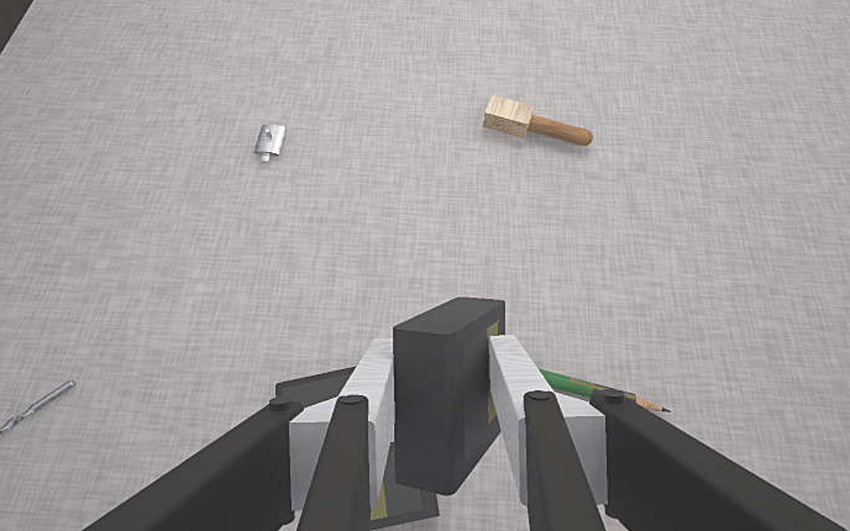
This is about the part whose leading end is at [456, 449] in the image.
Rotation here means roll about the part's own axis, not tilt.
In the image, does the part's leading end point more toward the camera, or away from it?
Away
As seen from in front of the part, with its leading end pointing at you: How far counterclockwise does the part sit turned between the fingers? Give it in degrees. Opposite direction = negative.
24.0
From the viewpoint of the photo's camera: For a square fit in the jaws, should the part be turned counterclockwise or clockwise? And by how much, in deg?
Counterclockwise, 24.0°
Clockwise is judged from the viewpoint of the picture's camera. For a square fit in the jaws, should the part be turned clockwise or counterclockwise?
Counterclockwise
